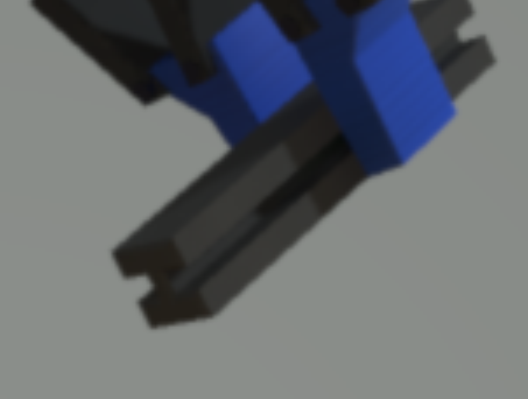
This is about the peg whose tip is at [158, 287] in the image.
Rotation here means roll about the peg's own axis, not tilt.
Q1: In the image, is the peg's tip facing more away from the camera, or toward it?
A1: toward
